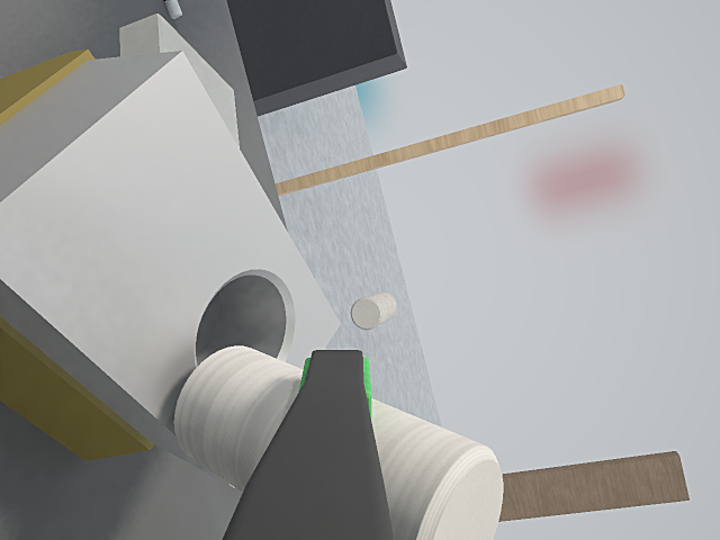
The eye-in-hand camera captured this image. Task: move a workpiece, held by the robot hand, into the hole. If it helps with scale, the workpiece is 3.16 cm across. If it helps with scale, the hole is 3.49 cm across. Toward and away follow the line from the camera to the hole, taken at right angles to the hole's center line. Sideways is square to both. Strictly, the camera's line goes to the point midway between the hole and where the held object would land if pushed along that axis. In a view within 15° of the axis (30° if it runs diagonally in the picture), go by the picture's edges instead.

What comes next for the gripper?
Swing the workpiece's tail end 3° toward the top of the picture and 3° away from the viewer, pivoting on its tip. Shift the workpiece 19.0 mm toward the top of the picture and 4.8 mm away from the viewer. Then push it straight in.
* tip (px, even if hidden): [222, 401]
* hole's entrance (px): [249, 336]
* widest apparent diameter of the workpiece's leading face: 108 px
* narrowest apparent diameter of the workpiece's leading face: 75 px
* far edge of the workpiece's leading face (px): [256, 411]
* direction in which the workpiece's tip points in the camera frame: [-0.76, -0.17, 0.63]
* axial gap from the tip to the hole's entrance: 4.3 mm
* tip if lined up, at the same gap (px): [260, 339]
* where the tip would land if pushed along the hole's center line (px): [211, 396]
